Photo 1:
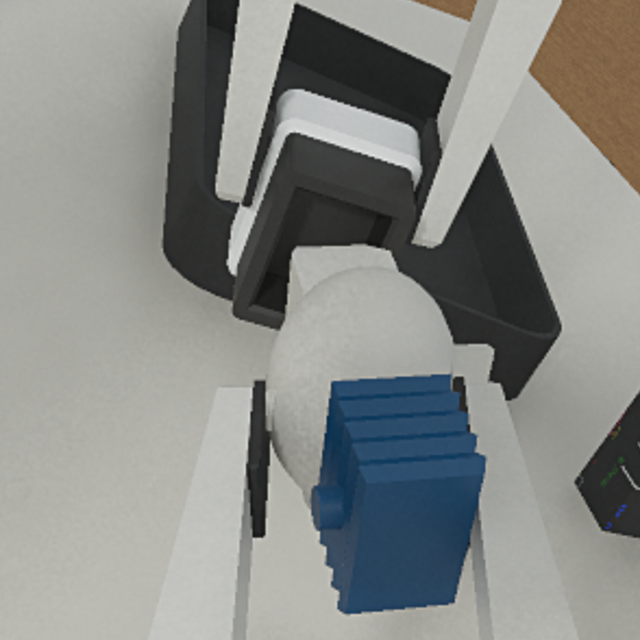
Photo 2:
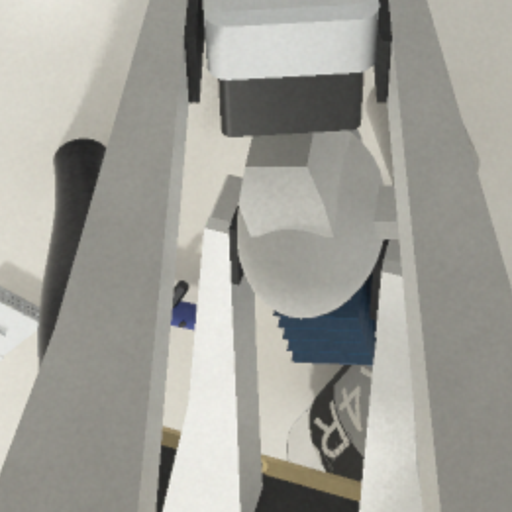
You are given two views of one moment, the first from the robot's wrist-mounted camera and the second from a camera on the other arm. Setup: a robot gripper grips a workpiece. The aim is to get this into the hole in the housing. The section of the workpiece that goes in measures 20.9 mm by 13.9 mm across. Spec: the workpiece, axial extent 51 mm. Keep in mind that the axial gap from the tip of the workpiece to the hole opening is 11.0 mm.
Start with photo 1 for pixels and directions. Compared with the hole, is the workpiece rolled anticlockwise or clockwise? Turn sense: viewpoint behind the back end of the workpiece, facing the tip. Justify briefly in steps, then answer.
Across its tip, its midline runs from [291, 290] to [359, 287]
Matched to the hole, that would run from [293, 283] to [357, 294]
So it's rolled about 14° anticlockwise
=> anticlockwise
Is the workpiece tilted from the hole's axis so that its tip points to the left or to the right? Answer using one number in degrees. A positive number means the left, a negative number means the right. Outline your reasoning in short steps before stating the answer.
Tip at [325, 289]
50 mm back along its center line: [410, 541]
If it were straight, that would be at [323, 531]
The difference has a component of 88.6 px to the right
At about 8.55 px/mm, that's 88.6 / 8.55 = 10.4 mm
Its back end leans asin(10.4 / 50) = 12° that way, so its tip points to the left
=> 12
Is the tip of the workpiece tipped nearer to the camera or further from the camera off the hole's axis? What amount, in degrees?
nearer, 3°
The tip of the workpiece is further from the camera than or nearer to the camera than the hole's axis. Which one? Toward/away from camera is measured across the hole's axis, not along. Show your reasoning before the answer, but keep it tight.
Photo 1: tip at [325, 289], hole at [321, 265]
Photo 2: tip at [283, 129], hole at [284, 67]
Let g be the gap along the axis, d the offset away from photo 1's camera, and s the offset to the right in photo 1
s ≈ 0.6 mm
In photo 1 it looks 3.5 mm out along the axis: 0.55 g + 0.84 d = 3.5
In photo 2 it looks 10.0 mm out along the axis: 0.71 g - 0.68 d + 0.18 s = 10.0
Solving: g = 11.0 mm, d = -3.0 mm
=> nearer
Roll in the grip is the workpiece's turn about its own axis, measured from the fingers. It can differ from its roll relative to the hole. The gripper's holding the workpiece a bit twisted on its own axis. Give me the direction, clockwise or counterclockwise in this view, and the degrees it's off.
Clockwise, 7°
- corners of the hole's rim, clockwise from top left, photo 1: [298, 191], [393, 221], [343, 333], [253, 307]
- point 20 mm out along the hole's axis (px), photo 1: [320, 342]
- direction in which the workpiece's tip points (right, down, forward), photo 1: [-0.21, -0.64, 0.73]
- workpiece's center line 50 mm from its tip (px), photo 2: [341, 307]
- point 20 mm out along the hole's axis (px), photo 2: [284, 152]
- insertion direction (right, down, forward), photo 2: [-0.01, -0.75, -0.66]
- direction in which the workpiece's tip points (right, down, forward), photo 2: [-0.22, -0.73, -0.64]
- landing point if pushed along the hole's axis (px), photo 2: [283, 81]
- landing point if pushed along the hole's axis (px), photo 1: [325, 248]
